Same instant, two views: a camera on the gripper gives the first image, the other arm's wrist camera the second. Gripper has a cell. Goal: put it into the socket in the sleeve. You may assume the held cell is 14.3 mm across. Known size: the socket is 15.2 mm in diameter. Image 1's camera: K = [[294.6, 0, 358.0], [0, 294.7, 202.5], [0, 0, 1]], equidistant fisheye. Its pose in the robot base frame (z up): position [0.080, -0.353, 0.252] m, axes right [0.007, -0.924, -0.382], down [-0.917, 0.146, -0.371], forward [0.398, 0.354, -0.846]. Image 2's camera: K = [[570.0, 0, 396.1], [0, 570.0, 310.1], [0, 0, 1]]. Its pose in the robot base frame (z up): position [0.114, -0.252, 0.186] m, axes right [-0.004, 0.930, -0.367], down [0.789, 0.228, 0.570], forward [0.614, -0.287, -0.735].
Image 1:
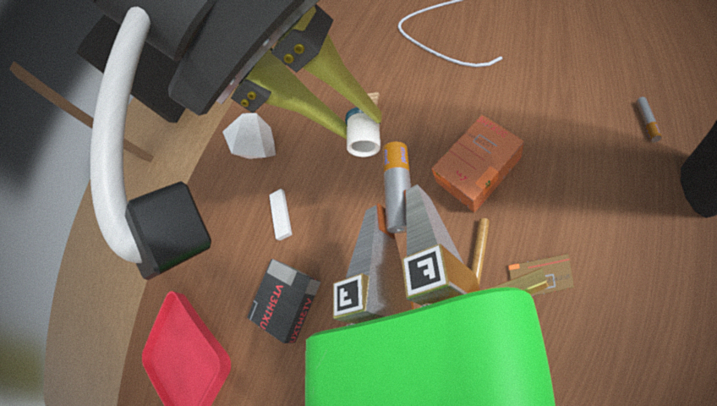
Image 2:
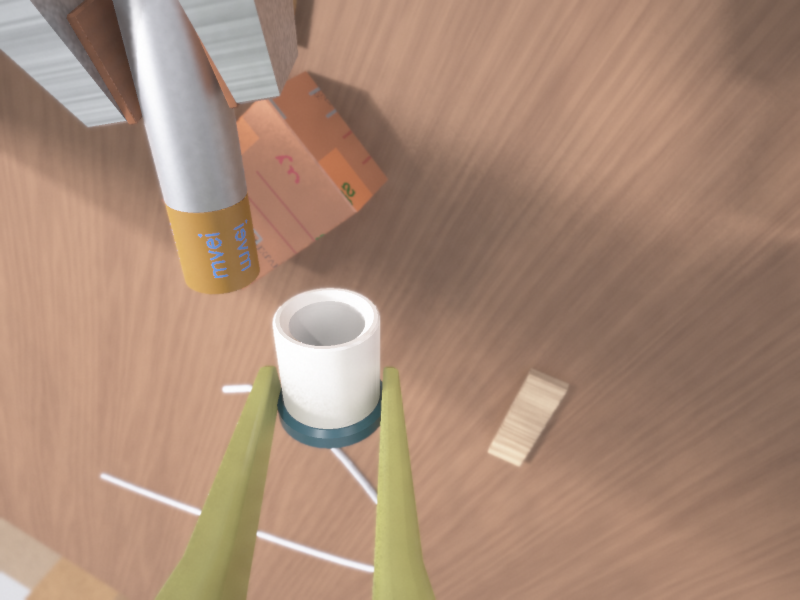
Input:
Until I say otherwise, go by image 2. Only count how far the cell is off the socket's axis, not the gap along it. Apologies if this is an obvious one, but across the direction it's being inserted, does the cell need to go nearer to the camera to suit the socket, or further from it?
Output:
nearer
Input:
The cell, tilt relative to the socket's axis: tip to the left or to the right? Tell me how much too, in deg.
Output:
1° right
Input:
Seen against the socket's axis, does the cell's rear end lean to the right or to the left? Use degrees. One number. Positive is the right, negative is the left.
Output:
-1
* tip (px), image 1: (394, 148)
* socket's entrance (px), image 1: (363, 148)
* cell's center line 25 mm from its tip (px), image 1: (397, 186)
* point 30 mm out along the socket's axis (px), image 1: (364, 192)
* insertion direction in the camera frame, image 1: [-0.01, -0.93, 0.37]
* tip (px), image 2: (223, 274)
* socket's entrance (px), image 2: (326, 316)
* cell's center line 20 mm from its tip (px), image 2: (203, 179)
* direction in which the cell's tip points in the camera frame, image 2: [-0.01, 0.80, 0.60]
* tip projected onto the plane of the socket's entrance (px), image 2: (228, 300)
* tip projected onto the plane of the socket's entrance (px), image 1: (394, 139)
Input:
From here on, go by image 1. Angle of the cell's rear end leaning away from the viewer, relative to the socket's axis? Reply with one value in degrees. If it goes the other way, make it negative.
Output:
-1
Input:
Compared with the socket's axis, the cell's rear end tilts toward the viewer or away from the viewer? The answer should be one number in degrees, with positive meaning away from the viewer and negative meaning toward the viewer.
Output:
-1
